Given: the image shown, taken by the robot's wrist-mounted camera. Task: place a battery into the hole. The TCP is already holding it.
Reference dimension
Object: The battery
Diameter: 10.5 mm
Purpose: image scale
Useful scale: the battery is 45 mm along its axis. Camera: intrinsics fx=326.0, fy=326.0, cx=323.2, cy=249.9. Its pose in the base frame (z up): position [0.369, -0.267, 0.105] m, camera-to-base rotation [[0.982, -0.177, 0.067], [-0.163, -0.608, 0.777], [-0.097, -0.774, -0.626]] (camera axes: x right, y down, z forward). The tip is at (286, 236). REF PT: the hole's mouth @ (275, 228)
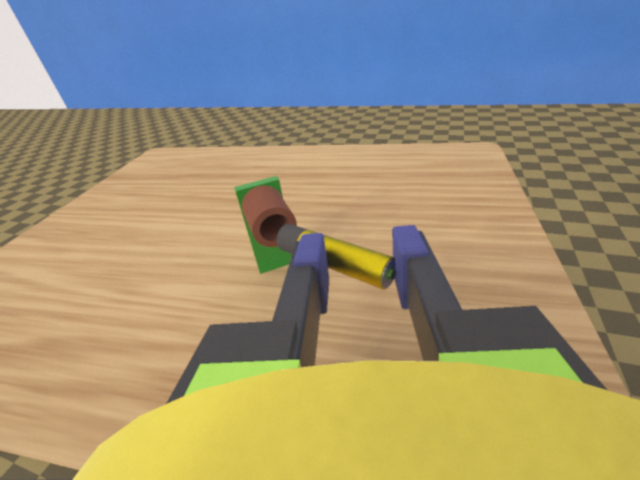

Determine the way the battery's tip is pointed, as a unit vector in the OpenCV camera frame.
[-0.78, -0.28, 0.56]
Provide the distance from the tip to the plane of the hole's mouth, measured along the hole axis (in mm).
4.5
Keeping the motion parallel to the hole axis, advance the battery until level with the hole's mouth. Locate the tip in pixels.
(282, 230)
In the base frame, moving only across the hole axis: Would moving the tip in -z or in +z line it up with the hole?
+z
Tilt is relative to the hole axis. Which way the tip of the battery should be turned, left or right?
It should be turned to the right.
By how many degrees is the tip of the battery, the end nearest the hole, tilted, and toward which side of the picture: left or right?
30° to the left
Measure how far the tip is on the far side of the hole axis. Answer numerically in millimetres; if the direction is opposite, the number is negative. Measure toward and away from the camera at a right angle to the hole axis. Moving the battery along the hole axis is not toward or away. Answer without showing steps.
+2.9
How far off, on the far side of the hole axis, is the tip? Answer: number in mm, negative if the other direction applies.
+2.9
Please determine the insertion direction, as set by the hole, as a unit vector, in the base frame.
[-0.23, 0.97, 0.00]
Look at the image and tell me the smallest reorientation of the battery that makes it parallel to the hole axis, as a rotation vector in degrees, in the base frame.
[4, 1, -30]
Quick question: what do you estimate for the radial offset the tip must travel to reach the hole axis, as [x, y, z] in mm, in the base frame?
[-2.6, -0.6, 2.3]
